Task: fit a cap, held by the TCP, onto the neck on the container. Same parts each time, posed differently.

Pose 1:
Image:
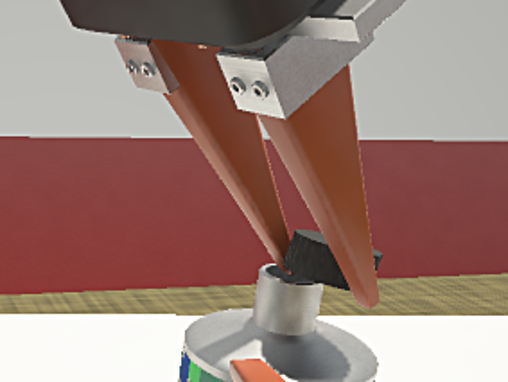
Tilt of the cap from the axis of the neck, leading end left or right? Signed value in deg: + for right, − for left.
-8
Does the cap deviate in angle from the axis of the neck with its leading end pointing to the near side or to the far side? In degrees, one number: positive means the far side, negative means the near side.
-8

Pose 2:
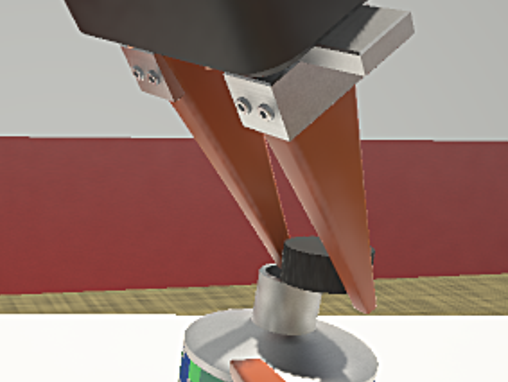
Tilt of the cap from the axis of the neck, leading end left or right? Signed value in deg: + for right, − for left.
3
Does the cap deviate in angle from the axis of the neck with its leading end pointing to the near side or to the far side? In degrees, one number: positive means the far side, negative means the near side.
-2

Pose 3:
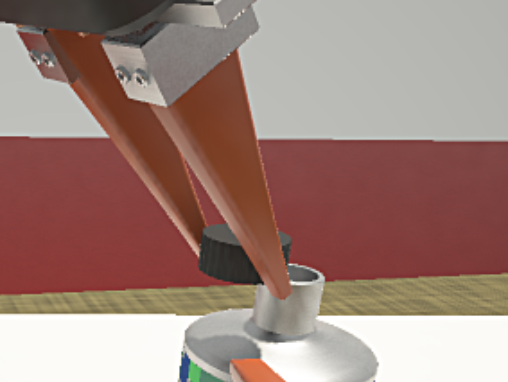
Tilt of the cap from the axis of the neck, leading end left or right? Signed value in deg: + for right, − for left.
1
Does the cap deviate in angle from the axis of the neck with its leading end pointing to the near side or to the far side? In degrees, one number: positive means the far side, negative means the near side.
-1

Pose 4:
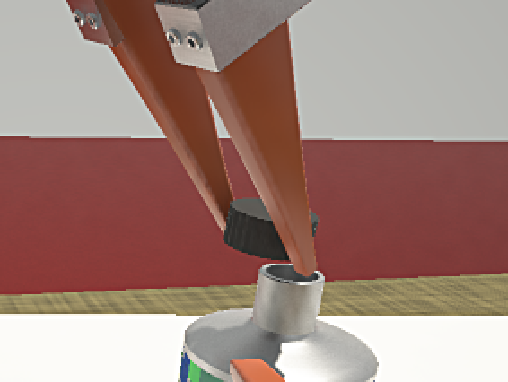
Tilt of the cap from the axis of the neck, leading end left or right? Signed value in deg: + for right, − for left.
-3
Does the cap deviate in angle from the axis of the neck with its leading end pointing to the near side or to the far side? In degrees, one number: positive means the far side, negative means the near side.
0

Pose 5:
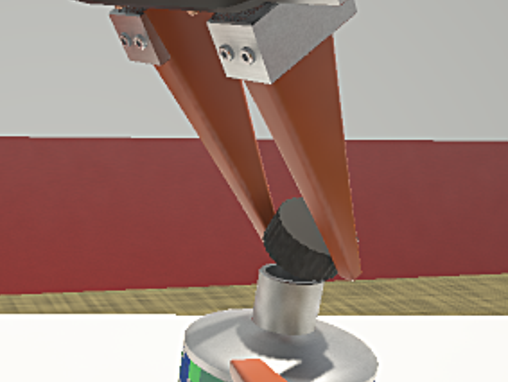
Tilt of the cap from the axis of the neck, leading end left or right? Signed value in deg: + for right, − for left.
-19
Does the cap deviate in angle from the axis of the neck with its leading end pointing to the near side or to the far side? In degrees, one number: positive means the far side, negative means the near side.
21

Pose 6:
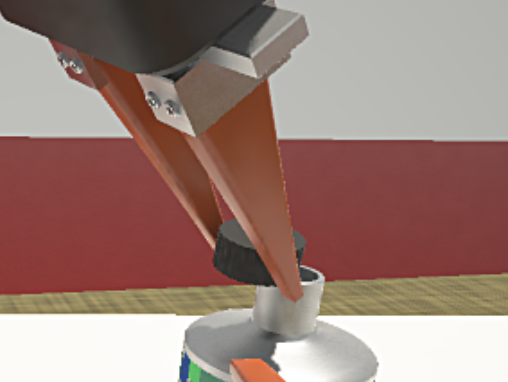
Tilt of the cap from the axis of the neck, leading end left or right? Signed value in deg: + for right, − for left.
-3
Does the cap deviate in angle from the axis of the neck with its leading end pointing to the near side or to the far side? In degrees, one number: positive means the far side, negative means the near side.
6

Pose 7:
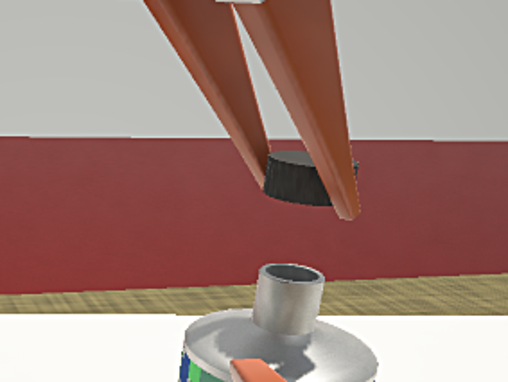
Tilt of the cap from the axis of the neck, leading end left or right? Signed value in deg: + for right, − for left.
0
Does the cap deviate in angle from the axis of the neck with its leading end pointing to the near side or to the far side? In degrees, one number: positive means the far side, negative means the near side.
0

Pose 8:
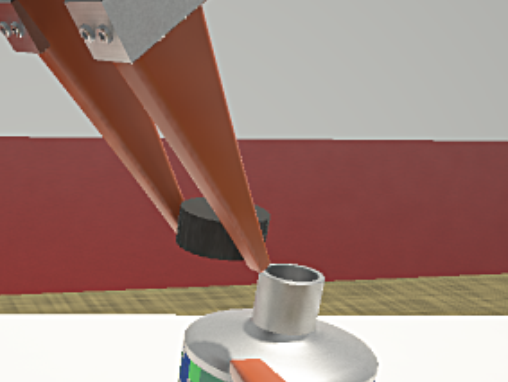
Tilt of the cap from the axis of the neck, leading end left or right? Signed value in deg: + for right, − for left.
-2
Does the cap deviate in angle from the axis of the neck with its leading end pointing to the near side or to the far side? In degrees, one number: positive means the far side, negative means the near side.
2
